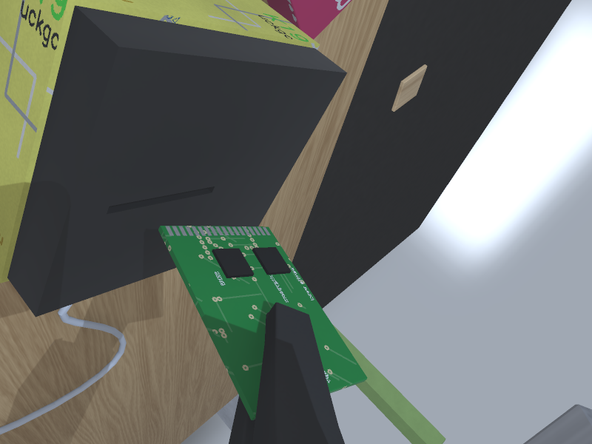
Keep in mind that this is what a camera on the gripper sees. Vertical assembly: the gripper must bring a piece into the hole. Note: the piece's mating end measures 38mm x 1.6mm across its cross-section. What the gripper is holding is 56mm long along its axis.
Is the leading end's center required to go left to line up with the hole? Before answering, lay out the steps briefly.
Leading end at (217, 227), hole at (166, 198)
Gap along the axis ≈ 15.2 mm
Pushed straight in, it lands at (186, 194)
Its miss has a component of 17.0 px right
Scale that way ≈ 3.41 px/mm
Offset = 17.0 / 3.41 = 5.0 mm
So: Yes
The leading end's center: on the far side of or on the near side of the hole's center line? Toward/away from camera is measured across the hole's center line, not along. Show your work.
Leading end at (217, 227), hole at (166, 198)
Gap along the axis ≈ 15.2 mm
Pushed straight in, it lands at (186, 194)
Its miss has a component of 10.2 px to the far side
Scale that way ≈ 1.76 px/mm
Offset = 10.2 / 1.76 = 5.8 mm
So: Far side
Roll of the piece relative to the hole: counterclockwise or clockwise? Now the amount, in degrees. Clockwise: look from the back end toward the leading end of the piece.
1° clockwise
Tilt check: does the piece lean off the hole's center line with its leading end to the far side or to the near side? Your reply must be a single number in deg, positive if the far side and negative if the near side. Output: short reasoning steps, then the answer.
If it were straight, the piece would be seen about 65° from end-on
It's seen about 55° from end-on
Its back end leans 65 - 55 = 10° to the near side, so its leading end points to the far side
So: 10
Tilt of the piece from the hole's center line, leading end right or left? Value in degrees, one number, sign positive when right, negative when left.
12
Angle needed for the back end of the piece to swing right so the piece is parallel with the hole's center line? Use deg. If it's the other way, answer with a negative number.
12
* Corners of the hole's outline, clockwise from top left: (109, 206), (214, 186), (211, 192), (106, 214)
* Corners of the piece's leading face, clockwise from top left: (160, 224), (267, 226), (265, 229), (158, 229)
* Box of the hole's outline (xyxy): [106, 186, 214, 214]
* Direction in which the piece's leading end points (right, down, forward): [-0.49, -0.70, 0.52]
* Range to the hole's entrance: 14.7 cm
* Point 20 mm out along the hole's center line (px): (209, 244)
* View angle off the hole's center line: 59°
